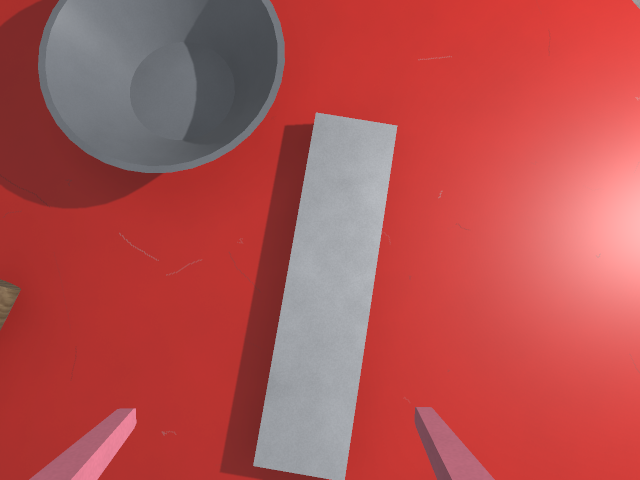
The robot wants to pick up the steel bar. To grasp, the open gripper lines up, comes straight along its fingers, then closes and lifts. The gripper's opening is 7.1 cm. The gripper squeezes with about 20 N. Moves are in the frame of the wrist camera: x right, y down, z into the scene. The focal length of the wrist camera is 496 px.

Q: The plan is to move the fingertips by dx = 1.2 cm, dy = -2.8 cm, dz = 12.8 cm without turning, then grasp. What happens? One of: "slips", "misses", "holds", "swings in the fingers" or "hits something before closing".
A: holds

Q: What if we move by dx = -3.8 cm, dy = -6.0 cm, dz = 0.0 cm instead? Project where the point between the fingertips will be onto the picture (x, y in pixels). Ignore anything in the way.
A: [125, 178]

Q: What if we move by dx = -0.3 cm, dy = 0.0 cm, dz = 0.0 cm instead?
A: [265, 415]
